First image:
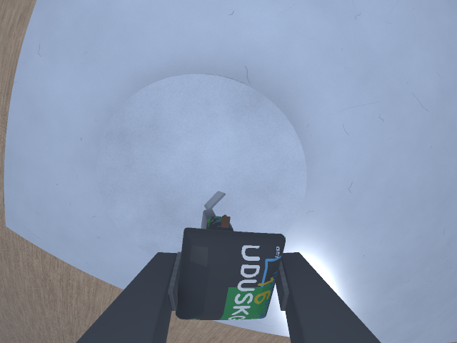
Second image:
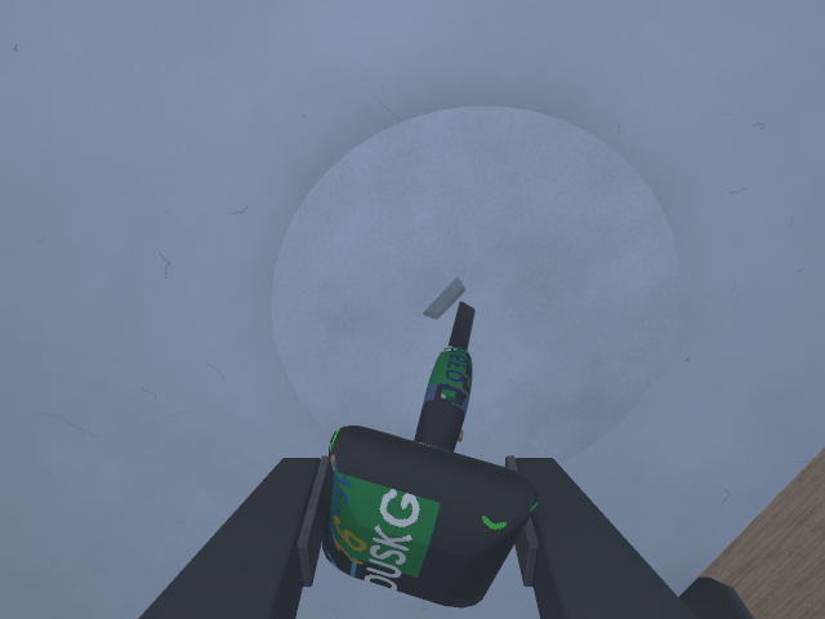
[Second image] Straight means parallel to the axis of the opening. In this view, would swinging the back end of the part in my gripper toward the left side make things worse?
Yes
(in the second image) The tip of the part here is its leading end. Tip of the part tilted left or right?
Right
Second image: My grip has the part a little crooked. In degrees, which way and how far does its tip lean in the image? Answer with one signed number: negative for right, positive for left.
-15°
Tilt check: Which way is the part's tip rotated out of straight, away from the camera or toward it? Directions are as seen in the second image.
The tip is rotated 11° toward the camera.
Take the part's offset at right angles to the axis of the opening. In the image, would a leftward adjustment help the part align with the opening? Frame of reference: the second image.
Yes
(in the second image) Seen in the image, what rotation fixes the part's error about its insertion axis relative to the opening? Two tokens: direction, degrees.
clockwise 30
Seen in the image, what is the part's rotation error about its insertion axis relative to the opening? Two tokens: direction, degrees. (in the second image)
anticlockwise 30
